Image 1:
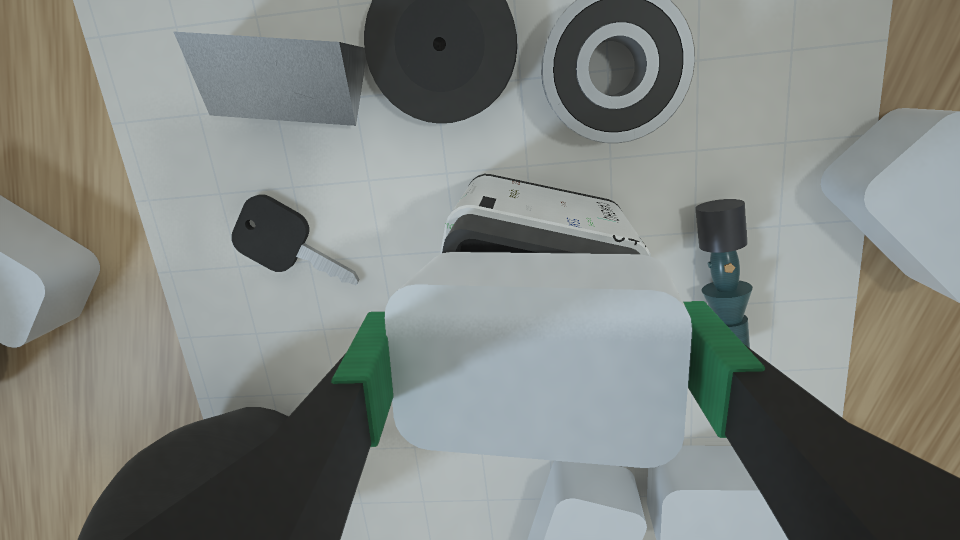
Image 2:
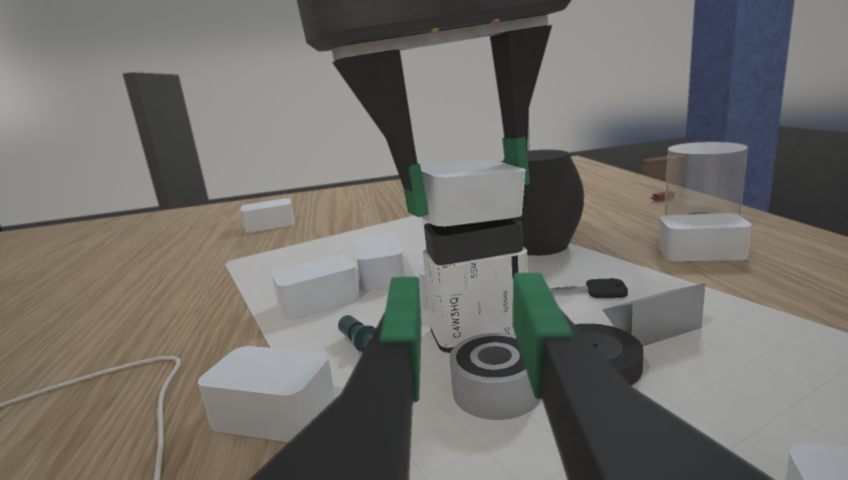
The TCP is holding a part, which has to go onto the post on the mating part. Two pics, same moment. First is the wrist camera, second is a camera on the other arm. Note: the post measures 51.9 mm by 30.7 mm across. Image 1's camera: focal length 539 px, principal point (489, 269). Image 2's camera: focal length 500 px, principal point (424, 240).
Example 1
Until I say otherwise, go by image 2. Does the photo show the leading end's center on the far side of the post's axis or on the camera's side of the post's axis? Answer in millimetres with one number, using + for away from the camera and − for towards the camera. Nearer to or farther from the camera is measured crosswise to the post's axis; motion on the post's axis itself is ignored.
2
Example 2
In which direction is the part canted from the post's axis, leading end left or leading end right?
left
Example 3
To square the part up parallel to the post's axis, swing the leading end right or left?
right
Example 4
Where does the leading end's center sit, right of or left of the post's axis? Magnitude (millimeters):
left, 2 mm
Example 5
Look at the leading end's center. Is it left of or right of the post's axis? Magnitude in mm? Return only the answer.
left, 2 mm
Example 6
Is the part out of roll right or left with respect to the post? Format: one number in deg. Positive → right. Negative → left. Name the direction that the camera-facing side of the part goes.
13.5
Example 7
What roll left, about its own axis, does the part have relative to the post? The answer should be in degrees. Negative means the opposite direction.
-13.5
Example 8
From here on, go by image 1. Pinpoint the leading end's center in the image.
(543, 326)
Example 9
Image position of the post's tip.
(539, 306)
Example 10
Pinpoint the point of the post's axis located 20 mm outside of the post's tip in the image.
(539, 343)
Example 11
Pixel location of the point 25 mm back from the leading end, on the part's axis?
(531, 374)
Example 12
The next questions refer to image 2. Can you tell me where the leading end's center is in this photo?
(467, 213)
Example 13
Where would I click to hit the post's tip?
(471, 223)
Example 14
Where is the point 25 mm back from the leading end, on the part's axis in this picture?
(469, 170)
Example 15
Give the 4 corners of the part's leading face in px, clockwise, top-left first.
(409, 210), (492, 201), (526, 216), (437, 227)
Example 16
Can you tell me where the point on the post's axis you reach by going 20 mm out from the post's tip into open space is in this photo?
(469, 189)
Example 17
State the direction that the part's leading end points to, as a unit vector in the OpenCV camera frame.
[-0.02, 0.95, 0.32]
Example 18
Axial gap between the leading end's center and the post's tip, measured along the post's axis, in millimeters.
6 mm
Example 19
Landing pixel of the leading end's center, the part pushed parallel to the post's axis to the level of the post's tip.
(467, 223)
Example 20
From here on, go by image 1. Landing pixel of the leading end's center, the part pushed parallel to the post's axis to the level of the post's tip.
(542, 316)
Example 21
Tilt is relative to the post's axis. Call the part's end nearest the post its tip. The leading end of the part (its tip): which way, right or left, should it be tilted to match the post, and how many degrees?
Left, 5.9°
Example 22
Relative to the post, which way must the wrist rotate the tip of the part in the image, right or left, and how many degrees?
Left, 5.9 degrees
